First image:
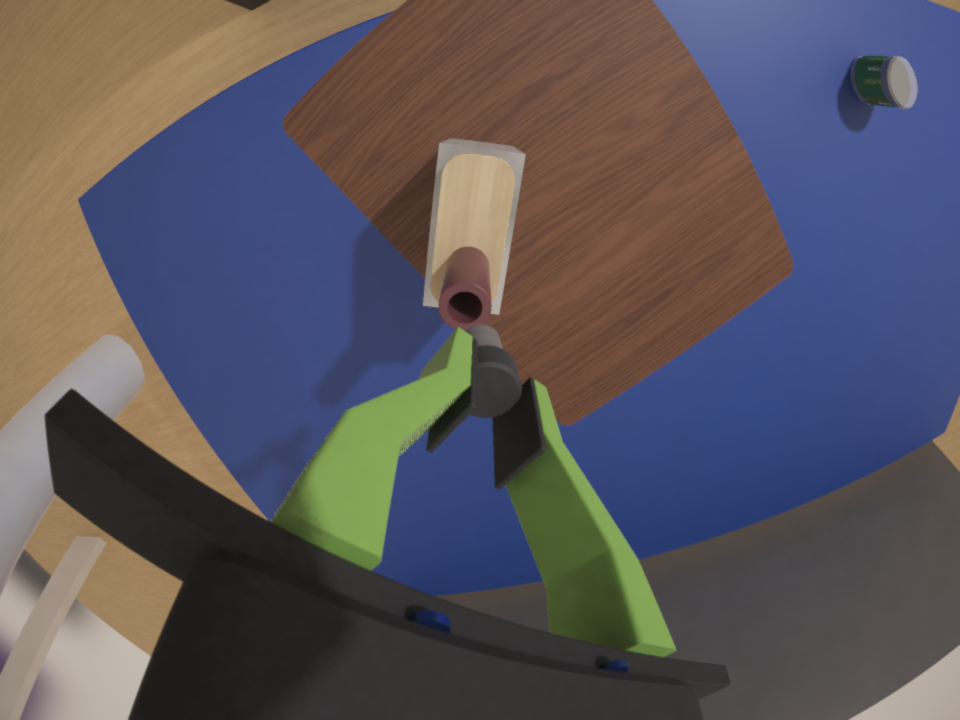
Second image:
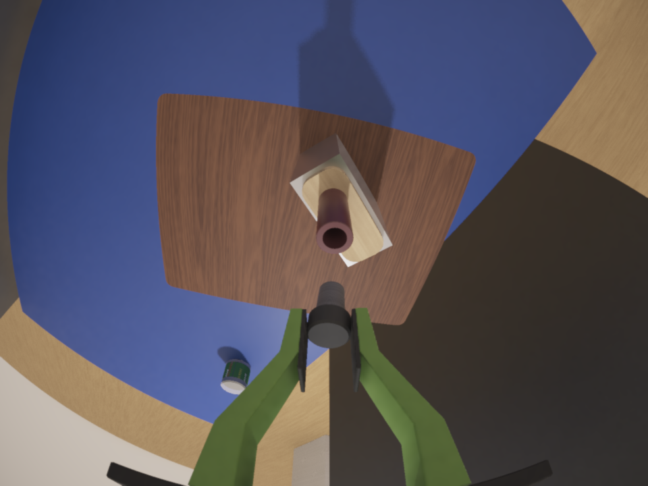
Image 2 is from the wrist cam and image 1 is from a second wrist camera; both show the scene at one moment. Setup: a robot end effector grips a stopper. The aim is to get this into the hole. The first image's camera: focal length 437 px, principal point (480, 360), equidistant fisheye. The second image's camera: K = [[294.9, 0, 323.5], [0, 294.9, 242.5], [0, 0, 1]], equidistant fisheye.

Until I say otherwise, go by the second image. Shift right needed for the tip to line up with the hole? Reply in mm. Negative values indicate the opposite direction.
2.4
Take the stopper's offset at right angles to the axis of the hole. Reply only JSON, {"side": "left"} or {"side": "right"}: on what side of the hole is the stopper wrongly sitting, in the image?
{"side": "left"}
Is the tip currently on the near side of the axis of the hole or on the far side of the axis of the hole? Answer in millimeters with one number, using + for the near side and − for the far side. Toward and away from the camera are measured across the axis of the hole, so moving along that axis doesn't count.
-7.4
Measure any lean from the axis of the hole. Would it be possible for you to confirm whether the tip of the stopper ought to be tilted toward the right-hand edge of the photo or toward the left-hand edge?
It ought to be tilted toward the left-hand edge.
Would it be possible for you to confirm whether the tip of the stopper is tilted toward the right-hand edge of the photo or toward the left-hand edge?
It is tilted toward the right-hand edge.
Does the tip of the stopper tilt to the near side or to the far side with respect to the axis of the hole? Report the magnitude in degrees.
near side, 1 deg
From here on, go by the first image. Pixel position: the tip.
(480, 341)
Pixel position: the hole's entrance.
(464, 307)
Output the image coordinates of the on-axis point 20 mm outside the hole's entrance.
(463, 329)
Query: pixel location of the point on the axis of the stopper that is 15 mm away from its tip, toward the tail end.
(484, 366)
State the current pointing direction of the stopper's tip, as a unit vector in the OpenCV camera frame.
[-0.06, -0.52, 0.85]
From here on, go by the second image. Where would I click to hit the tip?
(331, 290)
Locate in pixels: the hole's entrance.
(334, 238)
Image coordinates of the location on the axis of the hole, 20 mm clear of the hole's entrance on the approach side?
(335, 258)
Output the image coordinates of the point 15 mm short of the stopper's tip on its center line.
(330, 313)
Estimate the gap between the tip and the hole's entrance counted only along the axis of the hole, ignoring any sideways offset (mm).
37.2 mm
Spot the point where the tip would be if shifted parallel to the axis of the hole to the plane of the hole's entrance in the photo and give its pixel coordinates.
(331, 249)
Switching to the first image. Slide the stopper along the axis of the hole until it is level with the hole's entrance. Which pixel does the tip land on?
(480, 297)
